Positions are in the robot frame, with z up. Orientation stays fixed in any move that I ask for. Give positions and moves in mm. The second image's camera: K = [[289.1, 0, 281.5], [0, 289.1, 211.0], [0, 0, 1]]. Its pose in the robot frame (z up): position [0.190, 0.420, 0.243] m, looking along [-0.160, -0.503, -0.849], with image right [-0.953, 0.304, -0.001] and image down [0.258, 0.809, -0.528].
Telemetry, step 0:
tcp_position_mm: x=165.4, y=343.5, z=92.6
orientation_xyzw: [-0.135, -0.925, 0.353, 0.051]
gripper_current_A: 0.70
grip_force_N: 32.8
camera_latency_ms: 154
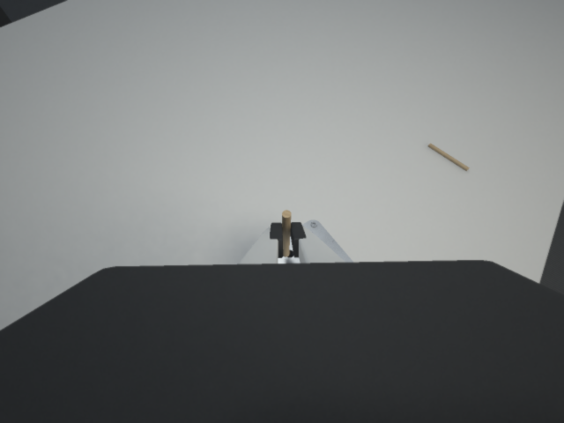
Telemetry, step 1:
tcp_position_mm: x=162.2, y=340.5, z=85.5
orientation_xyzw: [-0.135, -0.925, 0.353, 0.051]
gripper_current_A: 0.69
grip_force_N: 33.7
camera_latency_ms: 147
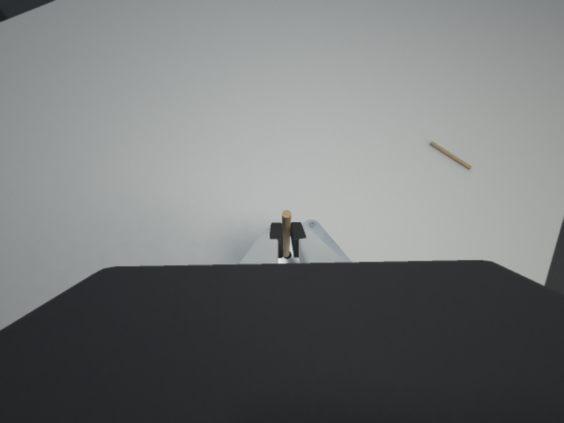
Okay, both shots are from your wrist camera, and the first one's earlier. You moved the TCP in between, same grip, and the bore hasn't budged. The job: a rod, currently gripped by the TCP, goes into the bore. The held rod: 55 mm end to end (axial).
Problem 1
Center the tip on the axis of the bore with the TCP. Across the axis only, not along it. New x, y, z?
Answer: x=161.2, y=340.8, z=85.5

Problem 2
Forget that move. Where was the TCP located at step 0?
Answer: x=165.4, y=343.5, z=92.6
